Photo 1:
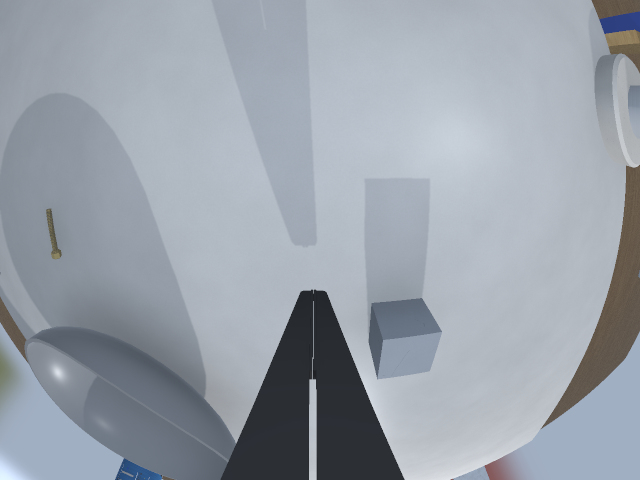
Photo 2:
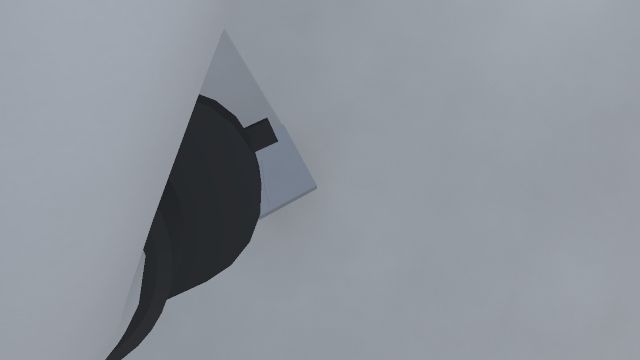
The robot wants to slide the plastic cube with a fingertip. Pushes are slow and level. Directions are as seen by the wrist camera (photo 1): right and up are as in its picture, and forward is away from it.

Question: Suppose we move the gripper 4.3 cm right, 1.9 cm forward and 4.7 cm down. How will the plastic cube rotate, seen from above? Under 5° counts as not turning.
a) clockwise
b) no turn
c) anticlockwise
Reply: c

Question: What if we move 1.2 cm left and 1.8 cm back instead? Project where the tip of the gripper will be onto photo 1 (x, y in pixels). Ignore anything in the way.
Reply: (281, 304)

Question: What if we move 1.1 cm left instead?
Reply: (290, 295)
